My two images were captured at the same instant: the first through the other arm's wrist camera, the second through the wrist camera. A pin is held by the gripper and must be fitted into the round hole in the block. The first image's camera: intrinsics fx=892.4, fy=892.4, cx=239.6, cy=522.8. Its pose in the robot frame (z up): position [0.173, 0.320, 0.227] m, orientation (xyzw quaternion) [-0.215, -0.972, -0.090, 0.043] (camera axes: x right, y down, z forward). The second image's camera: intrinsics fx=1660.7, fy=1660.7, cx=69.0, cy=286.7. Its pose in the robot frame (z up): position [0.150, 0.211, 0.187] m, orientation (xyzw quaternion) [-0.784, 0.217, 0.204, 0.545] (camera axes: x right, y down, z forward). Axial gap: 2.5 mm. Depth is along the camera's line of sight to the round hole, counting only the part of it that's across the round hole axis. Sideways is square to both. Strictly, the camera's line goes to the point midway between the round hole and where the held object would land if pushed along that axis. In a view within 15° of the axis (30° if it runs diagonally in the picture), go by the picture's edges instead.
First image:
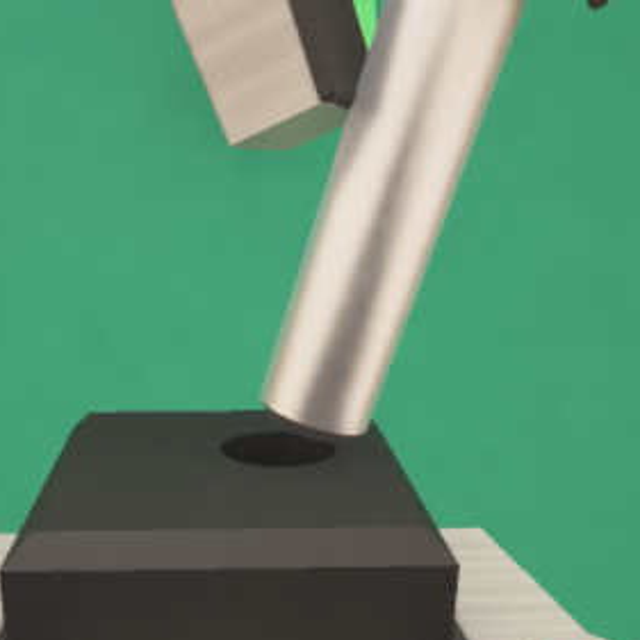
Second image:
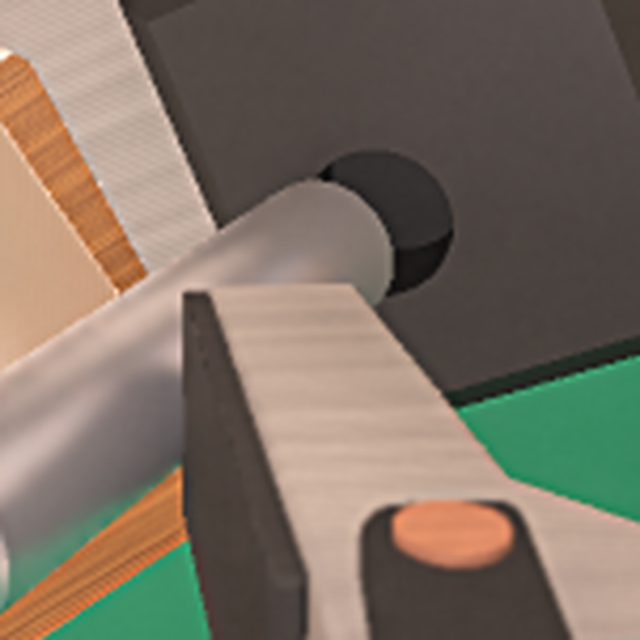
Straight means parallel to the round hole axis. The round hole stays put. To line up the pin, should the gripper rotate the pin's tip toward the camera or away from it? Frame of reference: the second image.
Rotate the tip 12.1° away from the camera.
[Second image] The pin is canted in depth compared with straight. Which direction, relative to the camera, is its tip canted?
Toward the camera
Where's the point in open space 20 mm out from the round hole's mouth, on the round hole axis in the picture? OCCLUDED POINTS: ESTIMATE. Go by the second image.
(327, 306)
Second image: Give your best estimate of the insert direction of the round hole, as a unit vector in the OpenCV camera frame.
[0.33, -0.31, 0.89]
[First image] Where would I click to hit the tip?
(308, 425)
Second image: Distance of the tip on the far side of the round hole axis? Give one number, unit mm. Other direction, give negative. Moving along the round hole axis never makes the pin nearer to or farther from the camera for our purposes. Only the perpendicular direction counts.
2
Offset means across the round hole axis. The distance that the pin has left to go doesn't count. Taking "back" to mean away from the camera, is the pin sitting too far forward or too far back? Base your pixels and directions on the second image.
too far back
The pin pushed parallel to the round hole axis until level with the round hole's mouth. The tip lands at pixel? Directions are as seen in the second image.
(339, 235)
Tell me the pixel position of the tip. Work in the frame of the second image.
(333, 244)
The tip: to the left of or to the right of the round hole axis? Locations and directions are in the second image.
Left
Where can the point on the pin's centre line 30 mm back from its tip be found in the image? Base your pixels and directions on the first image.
(414, 118)
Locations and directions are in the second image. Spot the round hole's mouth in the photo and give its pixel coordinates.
(375, 224)
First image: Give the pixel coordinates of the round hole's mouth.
(278, 448)
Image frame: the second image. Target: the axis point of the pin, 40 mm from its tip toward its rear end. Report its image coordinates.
(27, 468)
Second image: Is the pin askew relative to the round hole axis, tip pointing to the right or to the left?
Right
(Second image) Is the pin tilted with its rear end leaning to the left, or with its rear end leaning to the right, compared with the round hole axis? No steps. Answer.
Left
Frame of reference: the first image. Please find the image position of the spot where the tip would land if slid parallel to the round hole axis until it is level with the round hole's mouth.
(307, 448)
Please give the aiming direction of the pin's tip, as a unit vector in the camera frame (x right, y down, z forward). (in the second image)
[0.58, -0.35, 0.74]
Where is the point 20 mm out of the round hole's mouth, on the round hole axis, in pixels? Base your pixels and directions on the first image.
(281, 247)
